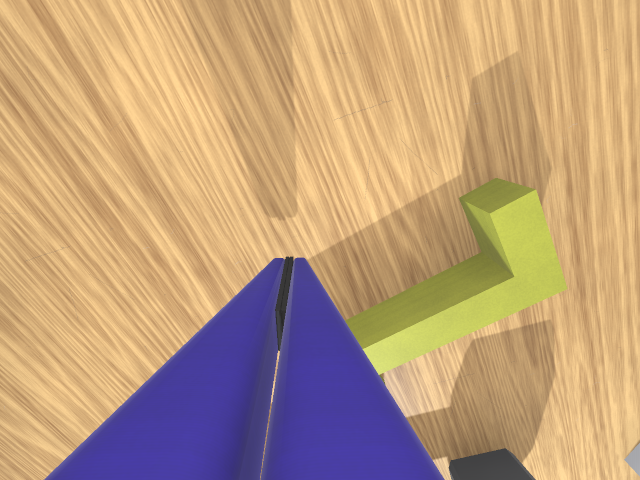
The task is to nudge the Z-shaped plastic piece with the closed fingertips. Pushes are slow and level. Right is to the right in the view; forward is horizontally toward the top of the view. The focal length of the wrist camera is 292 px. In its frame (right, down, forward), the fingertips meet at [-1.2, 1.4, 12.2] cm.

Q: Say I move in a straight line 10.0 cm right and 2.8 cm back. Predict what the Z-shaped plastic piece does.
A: It slides, and turns clockwise by about 20° (seen from above).

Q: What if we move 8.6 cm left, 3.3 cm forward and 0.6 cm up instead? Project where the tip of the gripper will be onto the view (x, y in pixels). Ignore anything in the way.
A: [39, 202]

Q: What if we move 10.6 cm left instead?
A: [31, 275]
